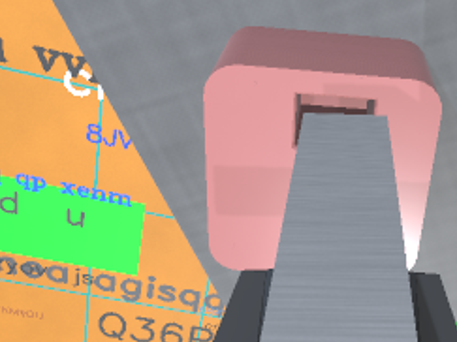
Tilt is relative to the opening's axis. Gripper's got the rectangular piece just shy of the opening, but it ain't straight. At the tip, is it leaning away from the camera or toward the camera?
Away
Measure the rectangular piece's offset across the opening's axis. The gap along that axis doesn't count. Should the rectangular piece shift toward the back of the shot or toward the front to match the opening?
Toward the back
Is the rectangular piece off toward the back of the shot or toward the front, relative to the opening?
Toward the front
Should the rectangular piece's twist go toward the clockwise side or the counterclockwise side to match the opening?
clockwise
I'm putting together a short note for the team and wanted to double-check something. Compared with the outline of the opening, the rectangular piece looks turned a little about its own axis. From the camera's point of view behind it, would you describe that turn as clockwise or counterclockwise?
Counterclockwise
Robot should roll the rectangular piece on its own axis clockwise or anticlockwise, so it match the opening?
clockwise
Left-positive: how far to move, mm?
3.2 mm
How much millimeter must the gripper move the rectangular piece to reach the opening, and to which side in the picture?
3.2 mm to the left
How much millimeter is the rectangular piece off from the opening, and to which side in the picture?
3.2 mm to the right
